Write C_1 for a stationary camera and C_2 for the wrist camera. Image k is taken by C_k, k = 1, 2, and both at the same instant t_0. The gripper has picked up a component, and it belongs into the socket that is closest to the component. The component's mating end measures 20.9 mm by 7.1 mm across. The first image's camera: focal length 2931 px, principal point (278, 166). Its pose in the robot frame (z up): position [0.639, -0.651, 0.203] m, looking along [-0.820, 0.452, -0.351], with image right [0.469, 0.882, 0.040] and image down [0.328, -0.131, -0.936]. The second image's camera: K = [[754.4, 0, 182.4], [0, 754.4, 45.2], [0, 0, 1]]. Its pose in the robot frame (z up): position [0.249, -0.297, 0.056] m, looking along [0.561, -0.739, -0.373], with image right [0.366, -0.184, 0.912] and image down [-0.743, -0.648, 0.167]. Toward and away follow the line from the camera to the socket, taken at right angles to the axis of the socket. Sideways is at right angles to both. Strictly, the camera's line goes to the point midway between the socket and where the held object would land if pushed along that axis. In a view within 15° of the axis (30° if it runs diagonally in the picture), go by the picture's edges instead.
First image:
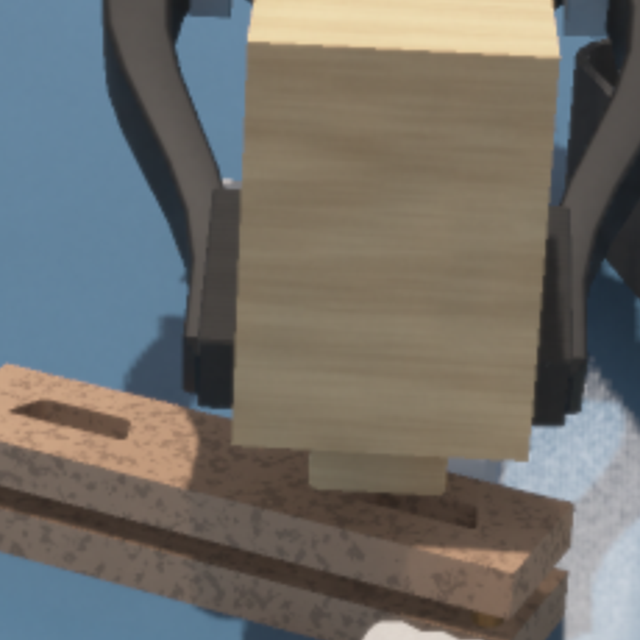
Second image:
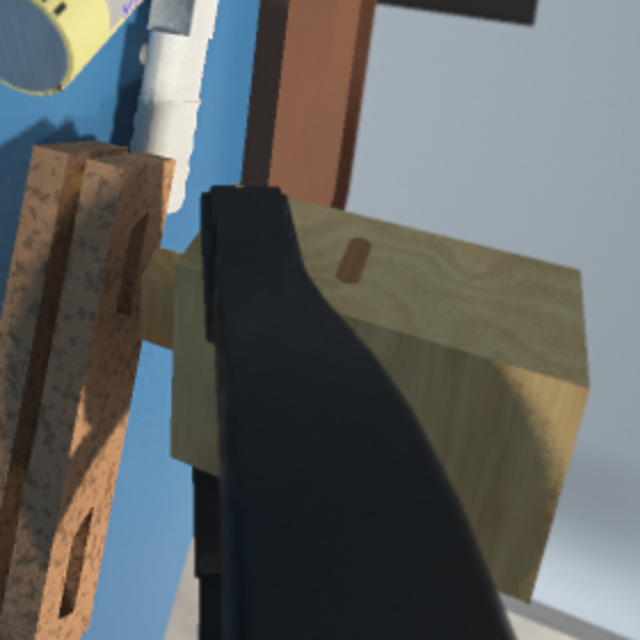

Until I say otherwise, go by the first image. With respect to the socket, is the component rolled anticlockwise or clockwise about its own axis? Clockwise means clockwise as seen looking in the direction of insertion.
anticlockwise

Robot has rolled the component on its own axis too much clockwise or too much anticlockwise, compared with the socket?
anticlockwise

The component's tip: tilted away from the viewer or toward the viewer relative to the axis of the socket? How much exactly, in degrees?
0°

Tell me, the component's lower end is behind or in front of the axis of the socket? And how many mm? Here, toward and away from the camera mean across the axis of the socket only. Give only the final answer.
0.8 mm in front

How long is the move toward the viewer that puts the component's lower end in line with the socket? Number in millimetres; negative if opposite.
-0.8

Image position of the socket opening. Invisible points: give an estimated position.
(419, 503)

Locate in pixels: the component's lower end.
(376, 482)

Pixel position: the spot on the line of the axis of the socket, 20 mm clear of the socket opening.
(427, 385)

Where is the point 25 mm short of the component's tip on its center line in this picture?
(385, 332)

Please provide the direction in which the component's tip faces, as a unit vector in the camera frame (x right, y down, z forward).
[-0.04, 0.94, 0.35]

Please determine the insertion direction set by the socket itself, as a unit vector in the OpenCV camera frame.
[-0.04, 0.94, 0.35]

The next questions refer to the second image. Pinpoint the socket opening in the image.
(131, 266)

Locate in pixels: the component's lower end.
(148, 298)

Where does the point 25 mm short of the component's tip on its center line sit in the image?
(267, 336)

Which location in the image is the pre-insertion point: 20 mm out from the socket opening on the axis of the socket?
(225, 296)

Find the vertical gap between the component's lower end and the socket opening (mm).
3.5

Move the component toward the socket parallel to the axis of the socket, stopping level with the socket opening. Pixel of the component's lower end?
(132, 292)

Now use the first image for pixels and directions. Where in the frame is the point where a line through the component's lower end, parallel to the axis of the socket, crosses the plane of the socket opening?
(375, 503)

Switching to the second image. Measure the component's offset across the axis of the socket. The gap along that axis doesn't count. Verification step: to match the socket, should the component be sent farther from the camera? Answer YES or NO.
NO

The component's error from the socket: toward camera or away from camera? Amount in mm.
Away from camera, 4.9 mm.

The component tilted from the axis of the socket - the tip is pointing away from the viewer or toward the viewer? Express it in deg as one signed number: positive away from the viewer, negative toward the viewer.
0
